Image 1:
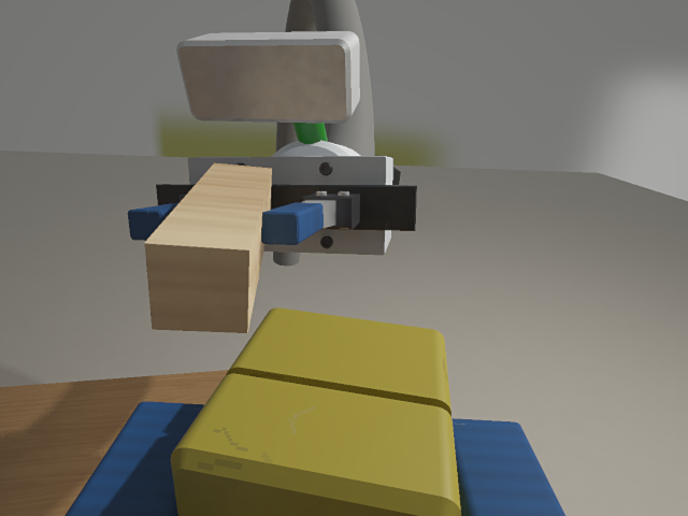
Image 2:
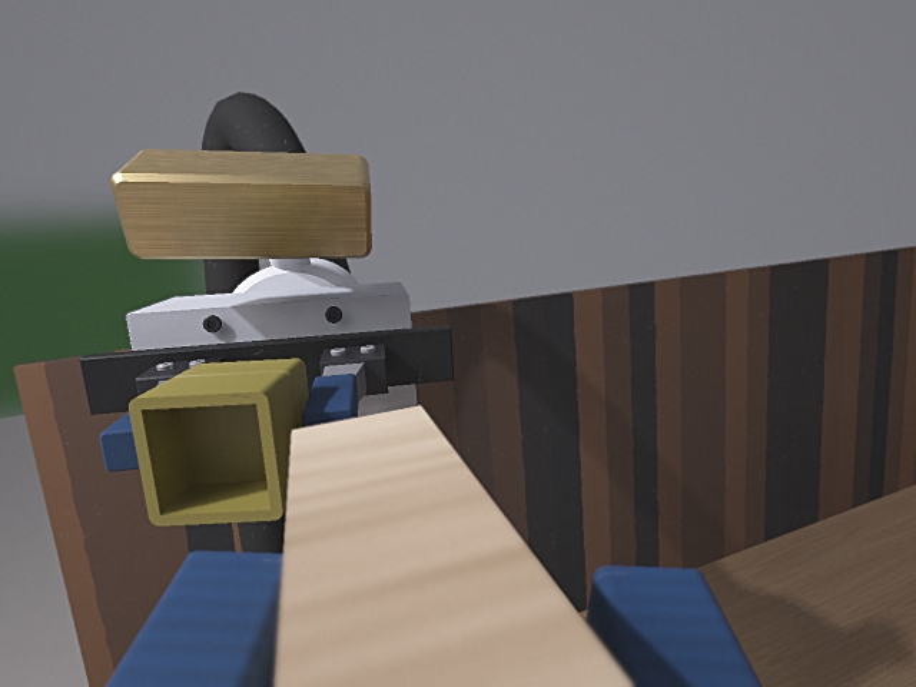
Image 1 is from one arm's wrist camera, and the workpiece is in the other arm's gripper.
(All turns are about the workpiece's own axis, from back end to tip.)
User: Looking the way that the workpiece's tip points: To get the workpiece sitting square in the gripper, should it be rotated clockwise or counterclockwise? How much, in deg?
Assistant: clockwise, 9 degrees
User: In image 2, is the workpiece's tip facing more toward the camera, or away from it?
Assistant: away
